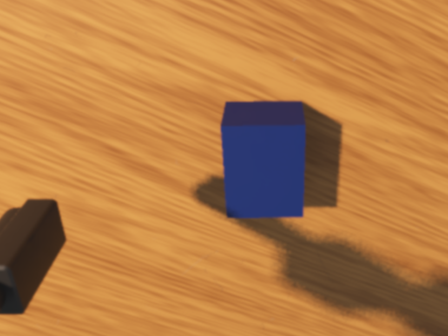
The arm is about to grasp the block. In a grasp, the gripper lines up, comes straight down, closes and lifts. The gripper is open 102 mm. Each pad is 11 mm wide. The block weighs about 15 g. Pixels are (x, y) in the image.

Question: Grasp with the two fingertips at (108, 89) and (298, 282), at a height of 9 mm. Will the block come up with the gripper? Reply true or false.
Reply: false
